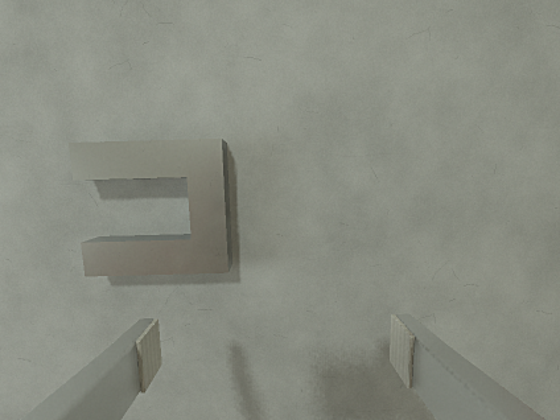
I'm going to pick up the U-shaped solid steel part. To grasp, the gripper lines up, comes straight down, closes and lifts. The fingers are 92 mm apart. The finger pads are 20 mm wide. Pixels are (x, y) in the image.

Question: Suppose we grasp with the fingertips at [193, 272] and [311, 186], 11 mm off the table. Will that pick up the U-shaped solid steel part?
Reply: No.
